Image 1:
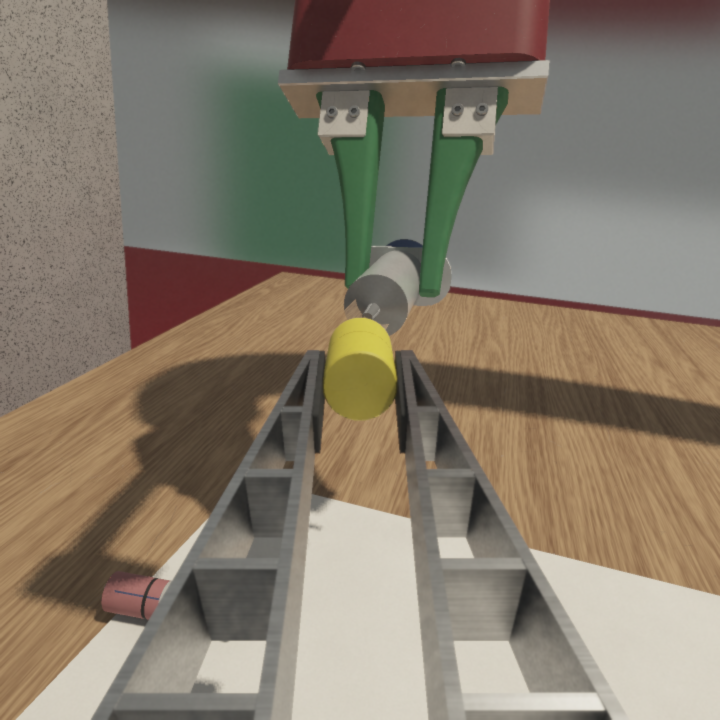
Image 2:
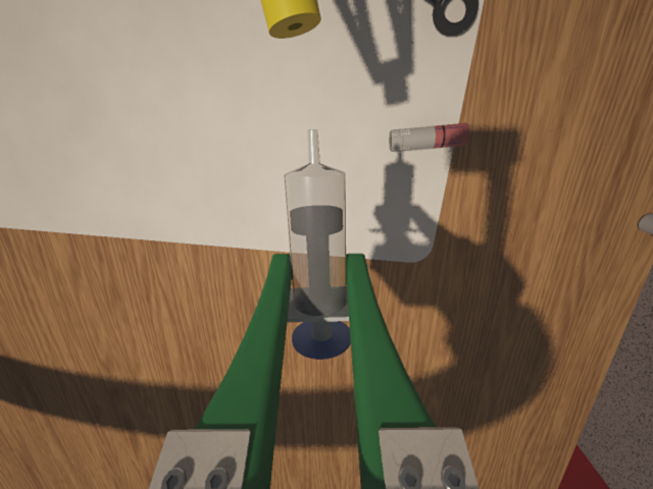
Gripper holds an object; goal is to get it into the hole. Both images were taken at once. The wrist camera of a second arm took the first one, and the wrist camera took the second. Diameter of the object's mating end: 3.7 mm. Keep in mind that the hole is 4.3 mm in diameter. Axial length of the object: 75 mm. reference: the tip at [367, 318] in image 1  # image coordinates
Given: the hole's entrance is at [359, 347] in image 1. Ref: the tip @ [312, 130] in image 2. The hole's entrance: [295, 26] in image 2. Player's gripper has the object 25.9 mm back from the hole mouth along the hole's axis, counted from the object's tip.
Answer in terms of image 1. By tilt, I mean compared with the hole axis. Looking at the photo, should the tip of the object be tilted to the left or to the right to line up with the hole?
To the right.

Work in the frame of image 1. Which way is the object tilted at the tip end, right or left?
Left
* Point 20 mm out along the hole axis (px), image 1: [359, 324]
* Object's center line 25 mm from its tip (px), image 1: [382, 297]
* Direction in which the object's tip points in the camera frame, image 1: [-0.21, 0.33, -0.92]
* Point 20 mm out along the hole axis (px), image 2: [314, 107]
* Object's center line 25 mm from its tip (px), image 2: [316, 212]
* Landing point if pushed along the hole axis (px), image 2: [288, 28]
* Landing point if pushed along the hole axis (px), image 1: [368, 347]

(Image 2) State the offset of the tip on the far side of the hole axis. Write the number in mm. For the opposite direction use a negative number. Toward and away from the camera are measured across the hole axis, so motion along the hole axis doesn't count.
-0.1
